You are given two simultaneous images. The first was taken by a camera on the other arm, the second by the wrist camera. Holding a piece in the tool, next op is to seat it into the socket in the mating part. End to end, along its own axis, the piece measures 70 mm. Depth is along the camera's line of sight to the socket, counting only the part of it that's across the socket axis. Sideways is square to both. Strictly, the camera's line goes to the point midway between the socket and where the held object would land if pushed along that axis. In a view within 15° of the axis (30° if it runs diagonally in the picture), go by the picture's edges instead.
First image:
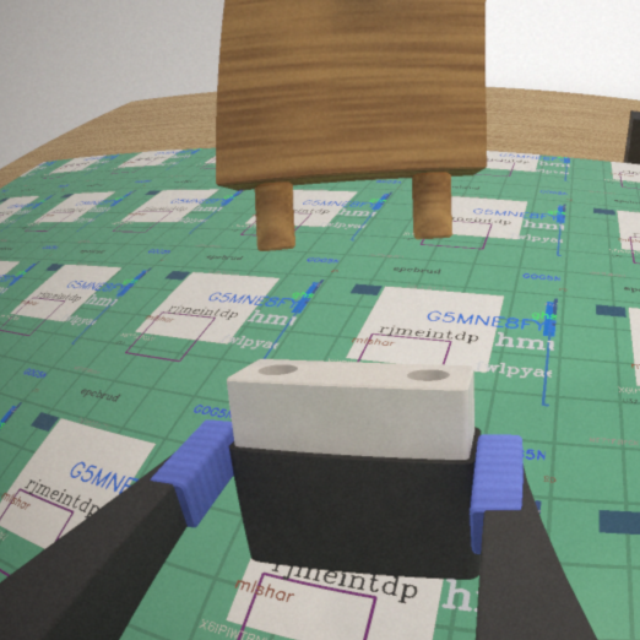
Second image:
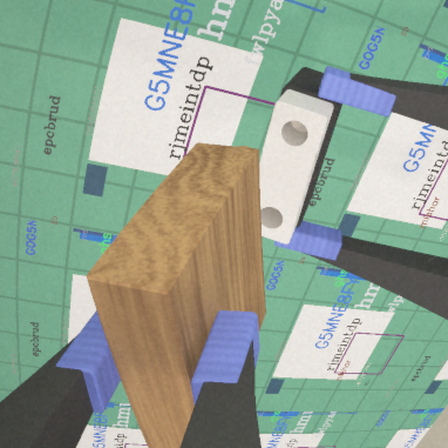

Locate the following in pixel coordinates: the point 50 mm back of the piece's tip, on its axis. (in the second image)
(187, 322)

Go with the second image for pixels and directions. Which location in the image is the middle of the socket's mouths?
(281, 177)

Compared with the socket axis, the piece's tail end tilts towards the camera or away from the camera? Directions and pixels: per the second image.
away

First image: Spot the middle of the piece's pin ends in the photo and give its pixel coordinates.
(354, 243)

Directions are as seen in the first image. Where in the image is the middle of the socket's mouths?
(350, 372)

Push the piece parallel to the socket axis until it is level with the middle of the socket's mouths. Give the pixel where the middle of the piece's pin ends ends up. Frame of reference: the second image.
(269, 172)

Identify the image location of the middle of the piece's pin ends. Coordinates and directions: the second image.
(247, 209)

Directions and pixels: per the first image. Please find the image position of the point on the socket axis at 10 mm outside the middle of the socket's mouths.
(348, 325)

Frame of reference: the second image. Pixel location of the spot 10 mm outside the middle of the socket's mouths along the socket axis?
(274, 190)

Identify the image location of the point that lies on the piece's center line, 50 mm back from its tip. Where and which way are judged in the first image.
(354, 17)

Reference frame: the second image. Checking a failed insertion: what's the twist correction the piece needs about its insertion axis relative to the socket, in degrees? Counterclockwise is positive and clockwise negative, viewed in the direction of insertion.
-14°

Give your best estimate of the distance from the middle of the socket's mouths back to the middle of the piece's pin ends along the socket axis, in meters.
0.0267 m

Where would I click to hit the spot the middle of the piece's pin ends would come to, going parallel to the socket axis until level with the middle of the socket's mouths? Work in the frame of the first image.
(357, 367)

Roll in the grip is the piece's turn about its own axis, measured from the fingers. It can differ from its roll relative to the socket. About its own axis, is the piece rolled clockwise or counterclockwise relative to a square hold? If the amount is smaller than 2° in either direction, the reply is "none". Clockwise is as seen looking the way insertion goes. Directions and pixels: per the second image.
none

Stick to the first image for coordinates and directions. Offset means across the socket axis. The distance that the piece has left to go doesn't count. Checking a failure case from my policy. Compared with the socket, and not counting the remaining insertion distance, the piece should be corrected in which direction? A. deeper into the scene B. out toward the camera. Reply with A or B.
B

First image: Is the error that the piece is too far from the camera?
Yes
